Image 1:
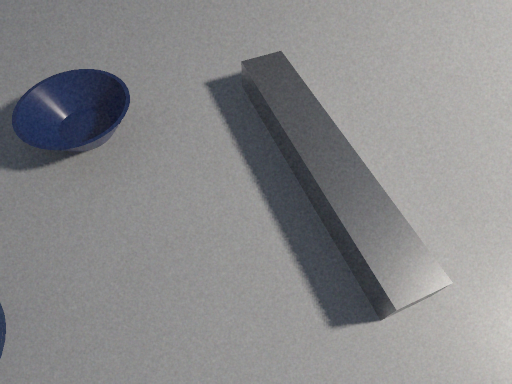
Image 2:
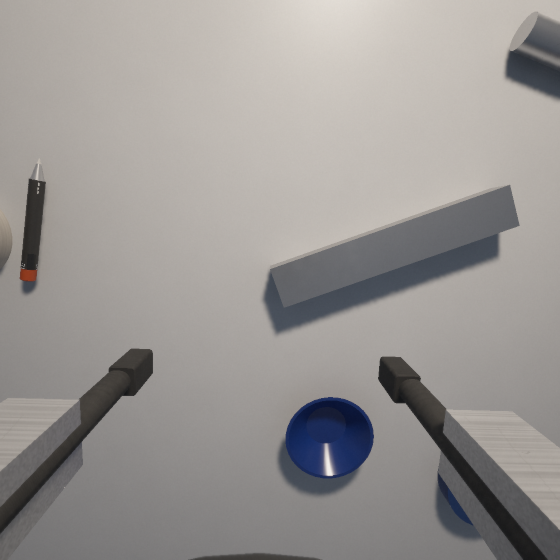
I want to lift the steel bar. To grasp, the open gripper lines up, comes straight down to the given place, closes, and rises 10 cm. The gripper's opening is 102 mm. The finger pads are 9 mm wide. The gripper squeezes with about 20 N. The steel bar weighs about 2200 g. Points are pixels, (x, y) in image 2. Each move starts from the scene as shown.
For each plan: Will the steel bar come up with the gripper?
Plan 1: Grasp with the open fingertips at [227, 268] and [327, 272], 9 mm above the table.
No.
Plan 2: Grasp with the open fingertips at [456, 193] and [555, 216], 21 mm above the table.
No.
